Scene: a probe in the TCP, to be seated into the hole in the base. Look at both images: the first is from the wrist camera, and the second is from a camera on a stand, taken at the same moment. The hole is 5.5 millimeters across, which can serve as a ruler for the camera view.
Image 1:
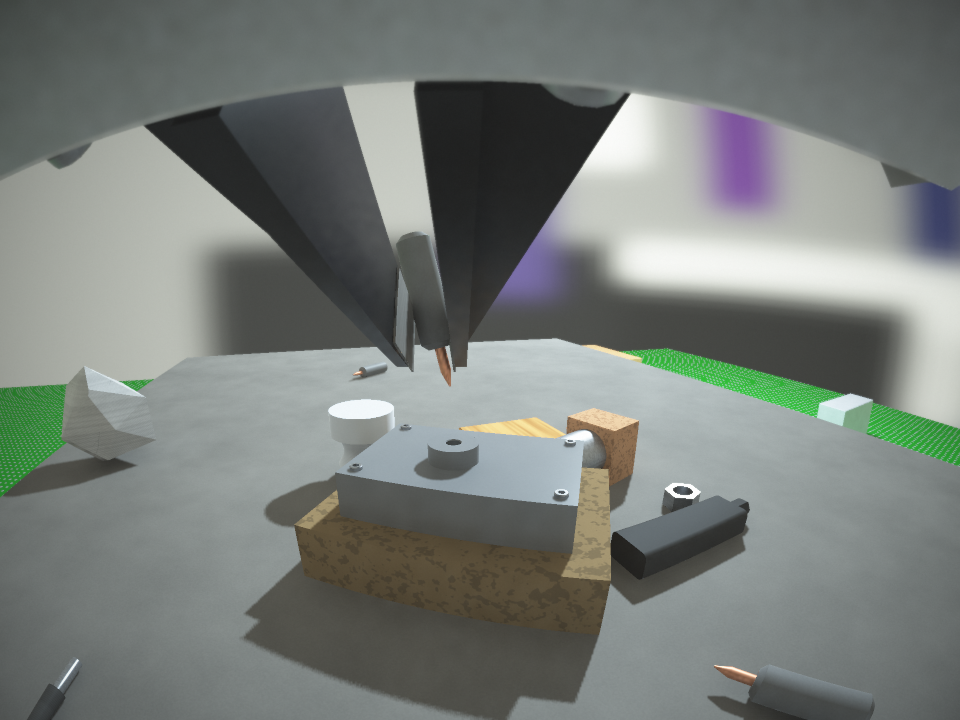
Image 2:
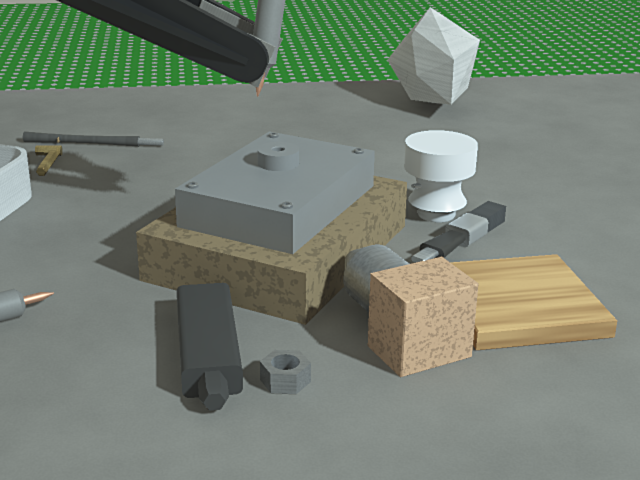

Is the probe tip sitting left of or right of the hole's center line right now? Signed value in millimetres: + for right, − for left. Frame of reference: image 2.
-9

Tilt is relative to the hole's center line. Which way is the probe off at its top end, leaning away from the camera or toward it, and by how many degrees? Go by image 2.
Away from the camera, 13.0°

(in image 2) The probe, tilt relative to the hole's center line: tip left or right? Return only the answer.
Left

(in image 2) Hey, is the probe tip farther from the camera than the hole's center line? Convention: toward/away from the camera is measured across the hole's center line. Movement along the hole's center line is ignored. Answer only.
Yes

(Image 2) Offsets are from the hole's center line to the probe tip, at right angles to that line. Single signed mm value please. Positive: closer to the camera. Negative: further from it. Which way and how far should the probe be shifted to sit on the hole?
3
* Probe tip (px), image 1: (450, 386)
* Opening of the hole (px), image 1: (453, 442)
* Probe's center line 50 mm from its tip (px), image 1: (412, 238)
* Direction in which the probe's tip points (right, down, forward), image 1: [0.25, 0.97, 0.08]
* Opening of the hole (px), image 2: (278, 148)
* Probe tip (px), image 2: (257, 96)
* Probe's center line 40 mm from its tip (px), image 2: (271, 4)
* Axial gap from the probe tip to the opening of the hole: 23 mm
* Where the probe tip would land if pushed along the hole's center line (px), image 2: (258, 146)
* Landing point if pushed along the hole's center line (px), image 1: (450, 452)

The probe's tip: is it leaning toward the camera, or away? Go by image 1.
toward
